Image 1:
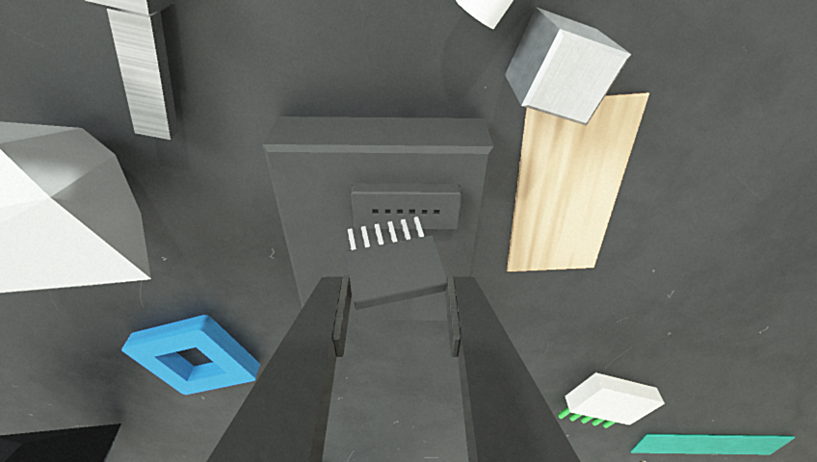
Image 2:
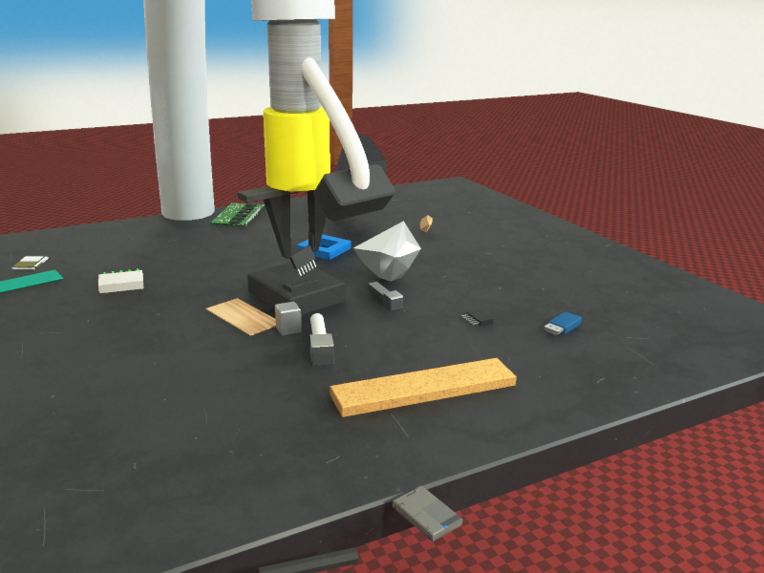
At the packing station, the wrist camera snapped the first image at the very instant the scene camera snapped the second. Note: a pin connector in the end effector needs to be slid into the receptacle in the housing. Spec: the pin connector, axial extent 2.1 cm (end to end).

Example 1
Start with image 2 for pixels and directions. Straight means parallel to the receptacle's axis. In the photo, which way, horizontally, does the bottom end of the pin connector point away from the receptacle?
Right

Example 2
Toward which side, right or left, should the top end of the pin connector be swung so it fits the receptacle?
right

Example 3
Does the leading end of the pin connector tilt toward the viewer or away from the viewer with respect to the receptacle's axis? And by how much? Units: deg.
toward, 6 degrees

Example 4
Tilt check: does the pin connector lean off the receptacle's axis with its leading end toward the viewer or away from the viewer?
toward

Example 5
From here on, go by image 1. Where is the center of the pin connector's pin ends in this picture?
[383, 224]

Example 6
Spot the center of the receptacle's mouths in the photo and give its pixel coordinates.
[406, 212]

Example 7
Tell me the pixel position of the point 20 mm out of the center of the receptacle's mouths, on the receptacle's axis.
[406, 261]

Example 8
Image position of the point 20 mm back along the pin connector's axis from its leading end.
[400, 293]

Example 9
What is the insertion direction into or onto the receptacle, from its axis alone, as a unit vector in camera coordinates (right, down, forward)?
[0.00, -0.64, 0.77]

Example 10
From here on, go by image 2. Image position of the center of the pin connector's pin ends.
[308, 271]

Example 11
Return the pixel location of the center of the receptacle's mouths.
[300, 281]

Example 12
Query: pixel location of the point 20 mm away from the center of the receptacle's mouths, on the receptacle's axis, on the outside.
[300, 261]

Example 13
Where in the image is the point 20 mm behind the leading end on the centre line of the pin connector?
[299, 251]

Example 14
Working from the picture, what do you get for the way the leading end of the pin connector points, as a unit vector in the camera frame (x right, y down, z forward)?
[0.35, 0.88, 0.32]

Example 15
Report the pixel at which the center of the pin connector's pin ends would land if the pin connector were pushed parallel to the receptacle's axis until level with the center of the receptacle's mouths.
[308, 281]

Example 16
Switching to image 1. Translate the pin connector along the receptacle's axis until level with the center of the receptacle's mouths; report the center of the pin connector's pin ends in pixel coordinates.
[384, 201]

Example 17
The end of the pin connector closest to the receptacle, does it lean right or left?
It leans left.

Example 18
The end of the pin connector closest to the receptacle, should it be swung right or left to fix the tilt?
It should be swung right.

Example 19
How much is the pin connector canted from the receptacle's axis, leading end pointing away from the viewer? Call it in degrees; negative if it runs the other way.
-16

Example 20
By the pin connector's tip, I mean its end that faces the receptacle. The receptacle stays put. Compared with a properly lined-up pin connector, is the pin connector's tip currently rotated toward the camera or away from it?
The tip is rotated 16° toward the camera.
